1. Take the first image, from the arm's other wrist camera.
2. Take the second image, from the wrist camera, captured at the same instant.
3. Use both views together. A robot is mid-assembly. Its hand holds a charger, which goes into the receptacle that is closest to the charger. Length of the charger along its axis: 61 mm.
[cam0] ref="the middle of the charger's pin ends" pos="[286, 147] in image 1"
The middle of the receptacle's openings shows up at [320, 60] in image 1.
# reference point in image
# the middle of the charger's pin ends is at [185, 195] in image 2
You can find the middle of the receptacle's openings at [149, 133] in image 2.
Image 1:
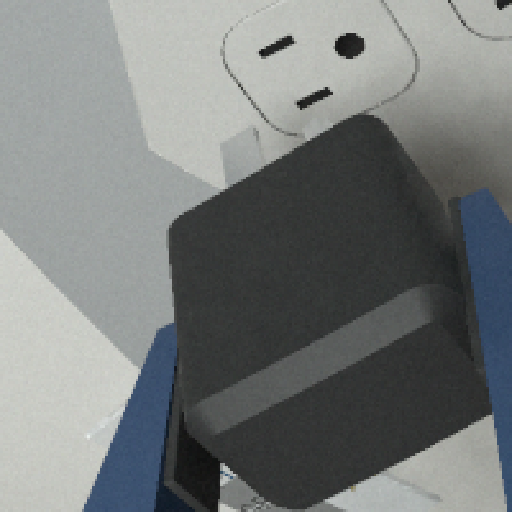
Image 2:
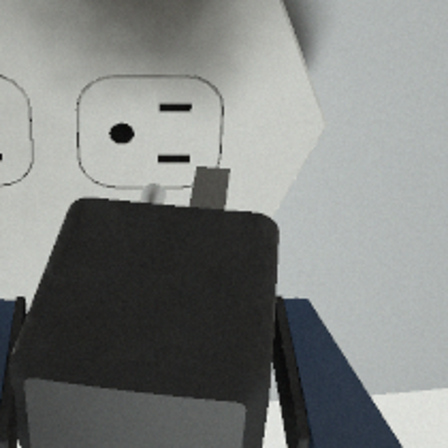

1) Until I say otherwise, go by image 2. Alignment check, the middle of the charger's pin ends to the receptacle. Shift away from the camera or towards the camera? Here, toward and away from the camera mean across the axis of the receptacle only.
towards
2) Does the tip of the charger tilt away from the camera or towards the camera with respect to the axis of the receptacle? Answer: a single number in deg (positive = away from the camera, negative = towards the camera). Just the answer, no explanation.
1
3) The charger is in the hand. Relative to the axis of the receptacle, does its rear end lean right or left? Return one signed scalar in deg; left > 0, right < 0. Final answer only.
10
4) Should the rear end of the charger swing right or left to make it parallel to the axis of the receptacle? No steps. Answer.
right
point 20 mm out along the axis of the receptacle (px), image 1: [322, 128]
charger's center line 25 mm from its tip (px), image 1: [311, 241]
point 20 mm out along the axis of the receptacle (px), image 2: [151, 188]
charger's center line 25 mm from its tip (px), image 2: [167, 277]
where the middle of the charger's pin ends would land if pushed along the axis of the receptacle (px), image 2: [179, 136]
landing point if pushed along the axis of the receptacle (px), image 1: [288, 73]
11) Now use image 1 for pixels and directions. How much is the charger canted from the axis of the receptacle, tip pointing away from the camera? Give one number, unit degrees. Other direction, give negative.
4
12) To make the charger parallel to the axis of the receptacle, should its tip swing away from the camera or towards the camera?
towards
